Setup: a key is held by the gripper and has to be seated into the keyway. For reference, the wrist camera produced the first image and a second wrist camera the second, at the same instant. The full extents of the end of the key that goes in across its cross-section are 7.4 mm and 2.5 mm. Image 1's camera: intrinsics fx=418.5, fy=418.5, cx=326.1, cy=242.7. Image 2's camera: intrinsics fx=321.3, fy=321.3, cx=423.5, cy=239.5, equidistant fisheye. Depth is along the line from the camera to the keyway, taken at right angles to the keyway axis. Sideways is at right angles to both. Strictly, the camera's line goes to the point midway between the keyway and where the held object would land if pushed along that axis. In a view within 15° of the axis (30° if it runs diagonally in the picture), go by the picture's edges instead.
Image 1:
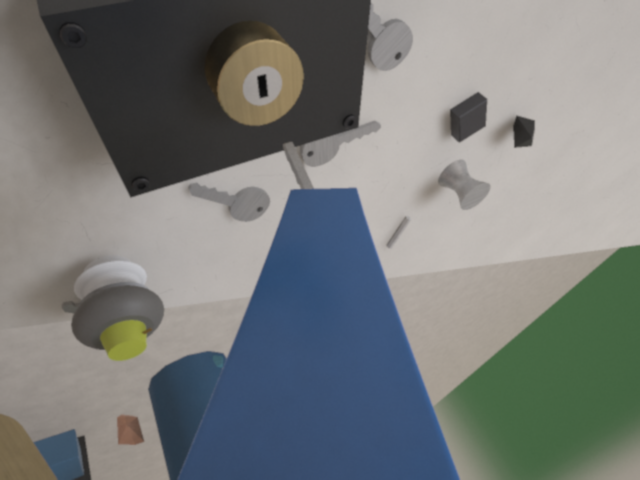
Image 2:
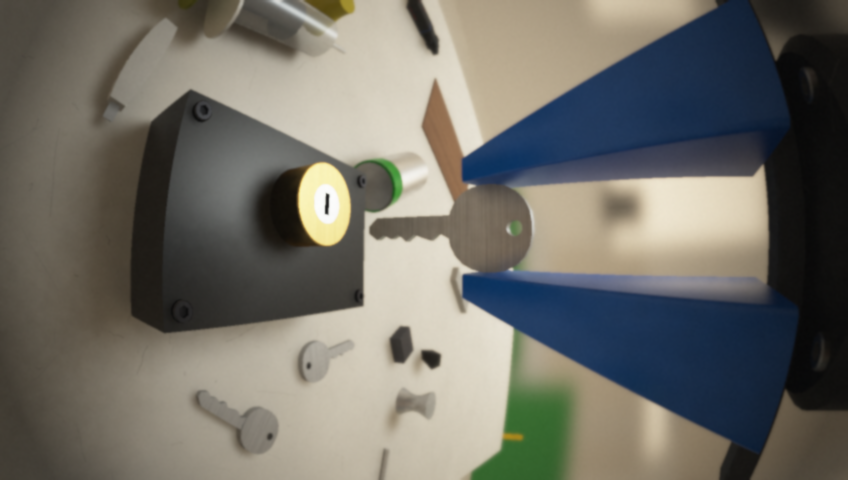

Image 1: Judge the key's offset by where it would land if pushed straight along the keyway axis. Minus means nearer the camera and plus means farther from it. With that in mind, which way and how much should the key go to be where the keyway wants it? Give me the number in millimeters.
-9.1 mm
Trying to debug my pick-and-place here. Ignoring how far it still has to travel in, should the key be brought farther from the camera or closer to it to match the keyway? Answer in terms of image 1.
Closer
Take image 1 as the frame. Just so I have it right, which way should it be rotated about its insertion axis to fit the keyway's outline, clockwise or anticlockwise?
Clockwise
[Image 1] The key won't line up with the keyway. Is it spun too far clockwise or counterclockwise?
It's spun 5° too far counterclockwise.
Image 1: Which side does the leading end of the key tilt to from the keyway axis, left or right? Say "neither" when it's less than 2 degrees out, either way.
Right
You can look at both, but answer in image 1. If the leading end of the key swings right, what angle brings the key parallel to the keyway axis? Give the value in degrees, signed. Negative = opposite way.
-7
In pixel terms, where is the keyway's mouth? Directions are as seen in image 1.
(262, 86)
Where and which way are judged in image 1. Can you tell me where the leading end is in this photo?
(286, 145)
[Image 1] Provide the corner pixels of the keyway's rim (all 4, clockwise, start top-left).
(256, 75), (266, 73), (268, 96), (259, 98)
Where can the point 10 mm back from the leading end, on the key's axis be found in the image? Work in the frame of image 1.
(296, 166)
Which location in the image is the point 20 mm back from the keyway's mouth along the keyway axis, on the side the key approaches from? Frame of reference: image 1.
(287, 120)
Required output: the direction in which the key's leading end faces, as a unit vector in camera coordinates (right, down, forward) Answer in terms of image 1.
[-0.35, -0.77, 0.53]
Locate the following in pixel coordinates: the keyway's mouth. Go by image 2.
(327, 203)
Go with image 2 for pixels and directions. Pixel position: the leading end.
(371, 230)
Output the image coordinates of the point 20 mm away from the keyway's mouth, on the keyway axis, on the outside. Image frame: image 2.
(376, 198)
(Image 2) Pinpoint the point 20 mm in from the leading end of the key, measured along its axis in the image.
(428, 229)
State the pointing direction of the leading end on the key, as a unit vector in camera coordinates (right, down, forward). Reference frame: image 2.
[-0.88, 0.00, 0.47]
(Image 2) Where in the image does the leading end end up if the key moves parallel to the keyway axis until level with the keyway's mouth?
(325, 233)
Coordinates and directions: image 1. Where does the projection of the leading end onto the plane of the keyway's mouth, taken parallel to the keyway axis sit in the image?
(264, 113)
